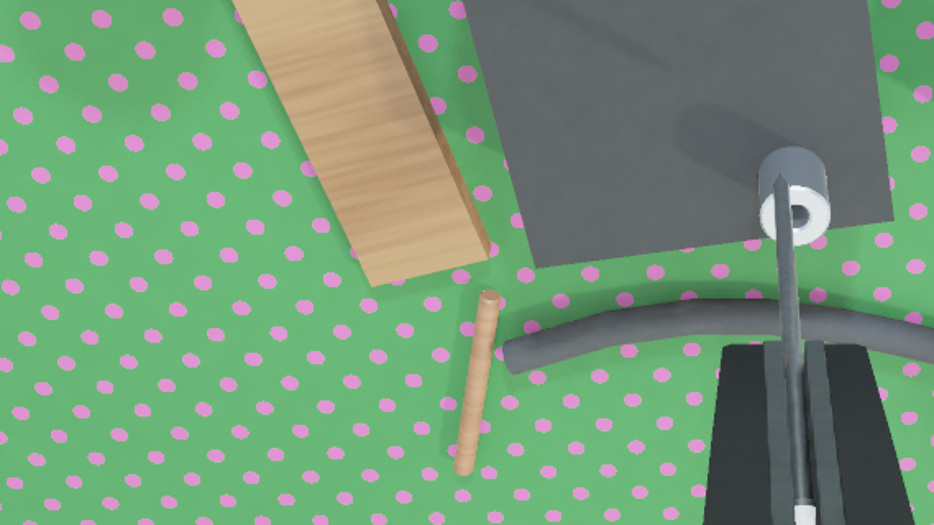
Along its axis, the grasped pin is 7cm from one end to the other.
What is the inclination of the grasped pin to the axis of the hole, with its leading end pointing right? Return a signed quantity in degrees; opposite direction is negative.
0

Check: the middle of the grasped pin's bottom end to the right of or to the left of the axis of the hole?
Left

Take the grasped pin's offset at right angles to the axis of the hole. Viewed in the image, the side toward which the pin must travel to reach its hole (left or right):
Right

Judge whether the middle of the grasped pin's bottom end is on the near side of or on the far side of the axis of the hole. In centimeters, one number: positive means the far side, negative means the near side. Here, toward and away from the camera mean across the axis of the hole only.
-0.94

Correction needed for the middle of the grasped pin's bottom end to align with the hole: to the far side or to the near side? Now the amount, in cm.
0.94 cm to the far side

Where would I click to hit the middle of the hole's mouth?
(795, 218)

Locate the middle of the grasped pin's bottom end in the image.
(780, 174)

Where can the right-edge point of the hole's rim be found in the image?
(809, 217)

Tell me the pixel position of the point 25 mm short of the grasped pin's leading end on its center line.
(786, 272)

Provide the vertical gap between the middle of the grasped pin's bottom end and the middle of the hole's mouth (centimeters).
0.24

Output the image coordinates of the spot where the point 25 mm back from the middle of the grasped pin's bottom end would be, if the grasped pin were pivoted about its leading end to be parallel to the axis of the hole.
(786, 272)

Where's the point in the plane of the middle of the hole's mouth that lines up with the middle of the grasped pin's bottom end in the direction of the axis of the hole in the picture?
(780, 165)

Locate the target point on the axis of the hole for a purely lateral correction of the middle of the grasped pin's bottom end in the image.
(795, 226)
